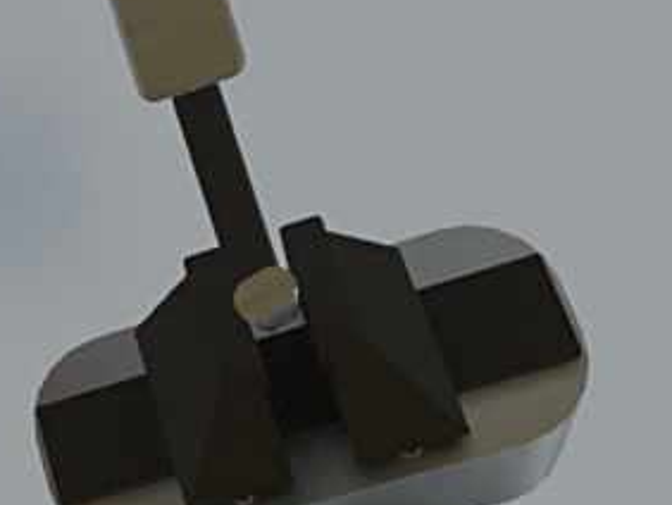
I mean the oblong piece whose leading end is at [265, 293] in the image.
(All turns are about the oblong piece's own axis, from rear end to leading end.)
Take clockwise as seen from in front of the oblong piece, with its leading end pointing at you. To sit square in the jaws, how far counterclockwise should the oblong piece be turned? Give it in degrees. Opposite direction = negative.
-15
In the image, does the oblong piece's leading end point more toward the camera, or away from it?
toward
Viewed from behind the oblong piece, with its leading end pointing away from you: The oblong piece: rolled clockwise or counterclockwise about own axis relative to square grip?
clockwise
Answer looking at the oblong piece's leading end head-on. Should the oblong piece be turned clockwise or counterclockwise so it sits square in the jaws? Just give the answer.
clockwise
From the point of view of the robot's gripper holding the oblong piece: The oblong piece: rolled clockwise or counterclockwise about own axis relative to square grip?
clockwise
